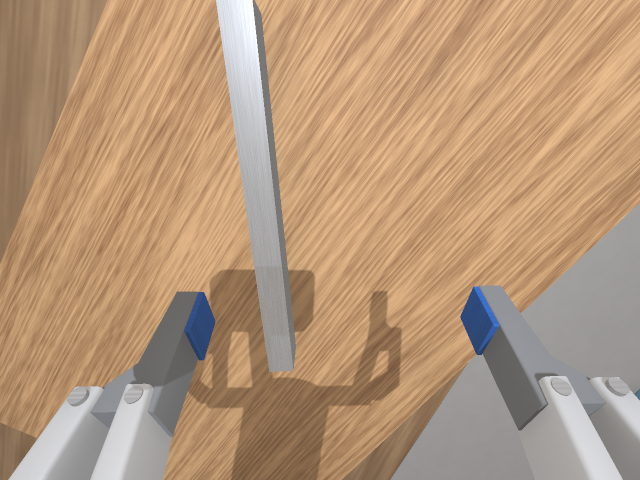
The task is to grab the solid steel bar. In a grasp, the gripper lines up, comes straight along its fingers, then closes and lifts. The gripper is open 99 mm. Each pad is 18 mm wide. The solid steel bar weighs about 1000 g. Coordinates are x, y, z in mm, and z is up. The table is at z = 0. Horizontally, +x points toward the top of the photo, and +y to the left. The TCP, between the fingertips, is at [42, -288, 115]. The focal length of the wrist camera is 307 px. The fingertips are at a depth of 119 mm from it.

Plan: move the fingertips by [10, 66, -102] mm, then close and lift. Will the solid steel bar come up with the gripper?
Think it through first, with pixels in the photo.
Open fingertips: [162, 214] and [306, 212]
Their height above the table: 13 mm
Way in: clear.
The fingers overlap it by 19 mm from their tips.
Width at the pads: 18 mm
Once gripped, the pads press on it head-on.
Weight: about 1000 g
Center of mass: [265, 215]
The pads can hold that.
Answer: Yes
